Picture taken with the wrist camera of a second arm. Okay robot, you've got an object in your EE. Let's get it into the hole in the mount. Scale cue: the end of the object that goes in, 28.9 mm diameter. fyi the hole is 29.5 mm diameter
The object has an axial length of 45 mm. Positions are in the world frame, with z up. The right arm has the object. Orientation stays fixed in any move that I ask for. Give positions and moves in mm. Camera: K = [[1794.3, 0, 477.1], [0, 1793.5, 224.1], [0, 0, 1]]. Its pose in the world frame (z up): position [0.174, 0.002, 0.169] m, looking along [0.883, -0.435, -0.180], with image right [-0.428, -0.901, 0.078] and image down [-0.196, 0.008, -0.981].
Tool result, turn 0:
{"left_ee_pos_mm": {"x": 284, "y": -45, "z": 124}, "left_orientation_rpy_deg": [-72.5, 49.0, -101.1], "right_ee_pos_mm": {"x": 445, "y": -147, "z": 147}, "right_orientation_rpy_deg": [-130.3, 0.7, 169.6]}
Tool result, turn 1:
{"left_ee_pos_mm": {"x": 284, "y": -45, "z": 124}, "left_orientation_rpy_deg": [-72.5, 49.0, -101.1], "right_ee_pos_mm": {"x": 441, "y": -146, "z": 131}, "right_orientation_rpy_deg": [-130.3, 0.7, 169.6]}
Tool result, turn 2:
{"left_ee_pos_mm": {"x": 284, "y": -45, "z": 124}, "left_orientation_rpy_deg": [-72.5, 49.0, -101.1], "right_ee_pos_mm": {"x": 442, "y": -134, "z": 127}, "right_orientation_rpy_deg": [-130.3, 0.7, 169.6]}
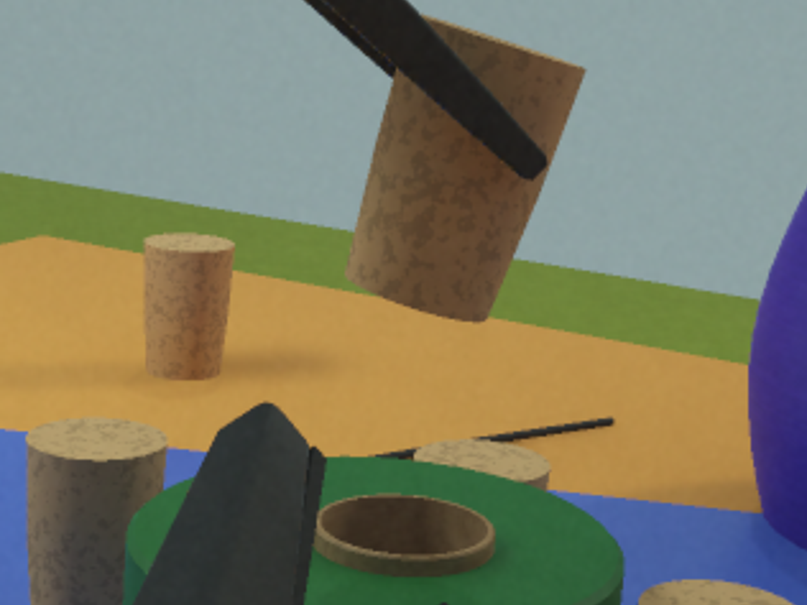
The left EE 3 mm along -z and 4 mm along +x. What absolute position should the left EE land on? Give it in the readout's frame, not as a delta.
{"x": 288, "y": -45, "z": 121}
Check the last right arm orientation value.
[-130.3, 0.7, 169.6]
